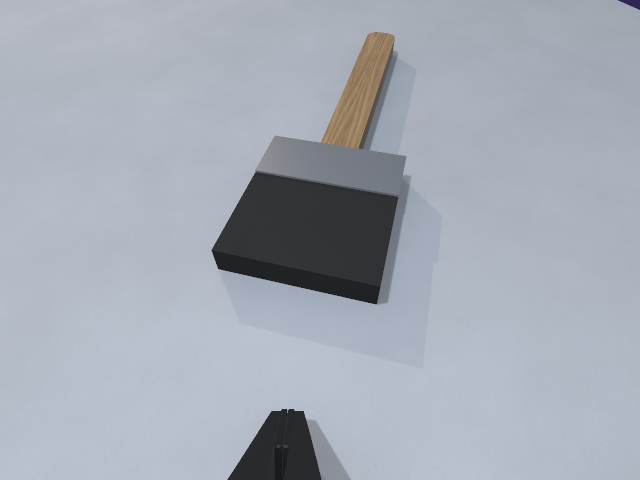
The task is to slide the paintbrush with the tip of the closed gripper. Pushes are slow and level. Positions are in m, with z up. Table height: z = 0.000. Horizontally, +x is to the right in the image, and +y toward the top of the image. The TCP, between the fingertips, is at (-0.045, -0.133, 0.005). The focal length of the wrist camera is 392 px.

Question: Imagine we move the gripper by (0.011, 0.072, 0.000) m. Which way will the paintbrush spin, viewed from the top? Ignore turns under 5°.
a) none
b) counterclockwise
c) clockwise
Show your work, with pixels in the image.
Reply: The push goes from (288, 428) to (324, 235).
In the image, it goes mostly up.
The center of mass is at (338, 156).
The push's line passes through the center of mass.
Pushing up, through the center of mass, slides it with almost no turn.
Answer: a

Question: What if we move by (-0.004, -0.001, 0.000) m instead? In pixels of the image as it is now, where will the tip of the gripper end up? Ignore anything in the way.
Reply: (273, 433)

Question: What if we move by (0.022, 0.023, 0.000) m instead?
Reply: (361, 350)

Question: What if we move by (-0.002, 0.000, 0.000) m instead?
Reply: (282, 429)

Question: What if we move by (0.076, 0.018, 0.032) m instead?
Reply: (585, 315)
